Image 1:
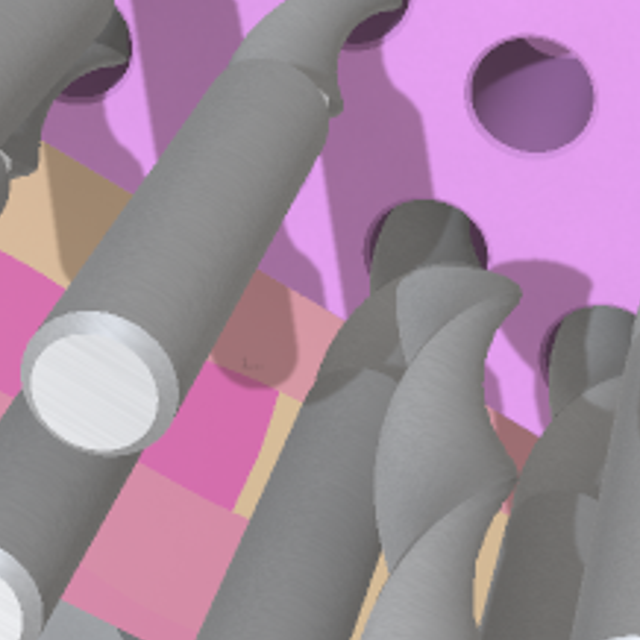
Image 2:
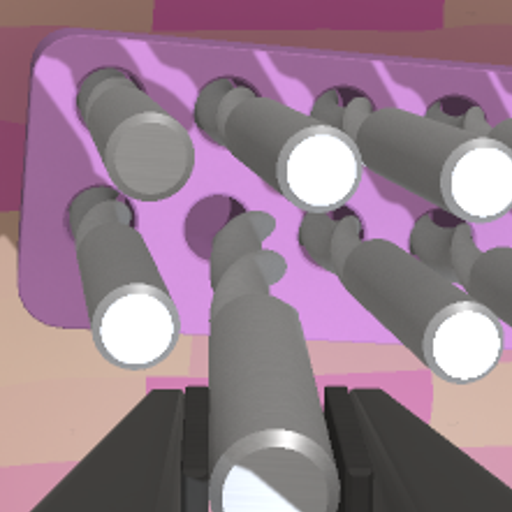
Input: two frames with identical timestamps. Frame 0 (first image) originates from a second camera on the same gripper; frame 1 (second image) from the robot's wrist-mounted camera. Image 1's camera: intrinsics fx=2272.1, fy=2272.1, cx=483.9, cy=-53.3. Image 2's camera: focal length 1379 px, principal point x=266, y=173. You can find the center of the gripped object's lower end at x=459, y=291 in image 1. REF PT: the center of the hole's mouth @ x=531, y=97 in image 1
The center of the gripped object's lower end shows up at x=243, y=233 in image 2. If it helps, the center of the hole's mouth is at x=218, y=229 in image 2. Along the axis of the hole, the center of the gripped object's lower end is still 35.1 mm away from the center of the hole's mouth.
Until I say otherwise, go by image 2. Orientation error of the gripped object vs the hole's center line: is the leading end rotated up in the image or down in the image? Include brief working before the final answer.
Leading end at x=243, y=233
50 mm back along its center line: x=253, y=310
If it were straight, that would be at x=302, y=299
The difference has a component of 10.6 px down in the image
At about 7.31 px/mm, that's 10.6 / 7.31 = 1.5 mm
Its tail end leans asin(1.5 / 50) = 2° that way, so its leading end points up in the image
Final answer: up
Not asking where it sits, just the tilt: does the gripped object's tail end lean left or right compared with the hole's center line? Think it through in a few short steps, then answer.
Leading end at x=243, y=233
50 mm back along its center line: x=253, y=310
If it were straight, that would be at x=302, y=299
The difference has a component of 48.7 px left
At about 7.36 px/mm, that's 48.7 / 7.36 = 6.6 mm
Its tail end leans asin(6.6 / 50) = 8° that way, so its leading end points right
Final answer: left
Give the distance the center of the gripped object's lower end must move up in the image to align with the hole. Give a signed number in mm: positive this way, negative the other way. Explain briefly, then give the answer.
Leading end at x=243, y=233, hole at x=218, y=229
Gap along the axis ≈ 35.1 mm
Pushed straight in, it lands at x=215, y=202
Its miss has a component of 26.9 px up in the image
Scale that way ≈ 5.07 px/mm
Offset = 26.9 / 5.07 = 5.3 mm
Final answer: -5.3
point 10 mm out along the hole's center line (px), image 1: x=517, y=135
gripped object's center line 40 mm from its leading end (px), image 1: x=441, y=551
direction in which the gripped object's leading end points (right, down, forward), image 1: [0.02, -0.35, 0.93]
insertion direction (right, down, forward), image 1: [0.16, -0.32, 0.93]
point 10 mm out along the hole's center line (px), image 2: x=225, y=238
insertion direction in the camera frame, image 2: [-0.17, -0.13, 0.98]
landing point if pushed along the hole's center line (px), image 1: x=514, y=139
